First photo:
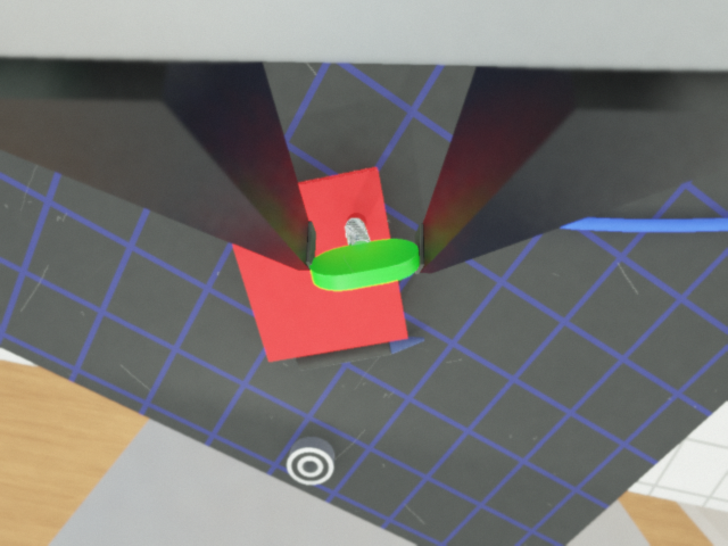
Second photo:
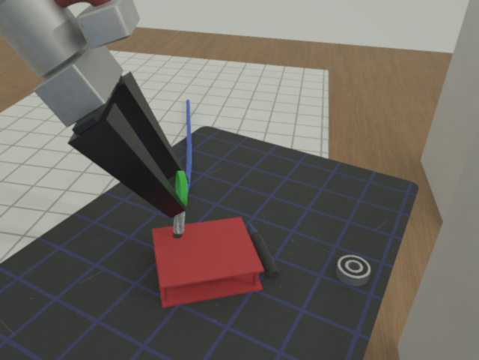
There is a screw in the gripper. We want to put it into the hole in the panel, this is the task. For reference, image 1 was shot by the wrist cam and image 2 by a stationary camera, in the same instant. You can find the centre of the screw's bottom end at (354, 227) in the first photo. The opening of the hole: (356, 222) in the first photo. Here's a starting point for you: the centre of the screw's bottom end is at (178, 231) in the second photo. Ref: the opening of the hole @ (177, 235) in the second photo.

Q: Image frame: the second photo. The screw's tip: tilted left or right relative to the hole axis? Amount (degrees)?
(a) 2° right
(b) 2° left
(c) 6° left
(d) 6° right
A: c
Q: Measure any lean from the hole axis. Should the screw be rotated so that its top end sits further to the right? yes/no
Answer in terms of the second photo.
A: no
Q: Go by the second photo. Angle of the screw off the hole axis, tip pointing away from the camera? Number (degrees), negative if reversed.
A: -6
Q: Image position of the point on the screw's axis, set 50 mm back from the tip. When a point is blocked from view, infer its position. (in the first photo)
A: (365, 265)
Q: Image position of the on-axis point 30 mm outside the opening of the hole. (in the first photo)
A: (354, 235)
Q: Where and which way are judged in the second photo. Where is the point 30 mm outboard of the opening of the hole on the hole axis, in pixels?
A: (176, 211)
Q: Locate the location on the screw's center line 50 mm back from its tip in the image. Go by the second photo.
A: (181, 186)
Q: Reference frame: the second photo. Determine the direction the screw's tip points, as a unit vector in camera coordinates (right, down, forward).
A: [-0.12, 0.89, 0.43]
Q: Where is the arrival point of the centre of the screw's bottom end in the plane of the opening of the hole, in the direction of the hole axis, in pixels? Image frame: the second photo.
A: (178, 235)
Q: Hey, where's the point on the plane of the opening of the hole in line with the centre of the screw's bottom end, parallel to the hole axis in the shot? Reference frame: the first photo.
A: (355, 225)
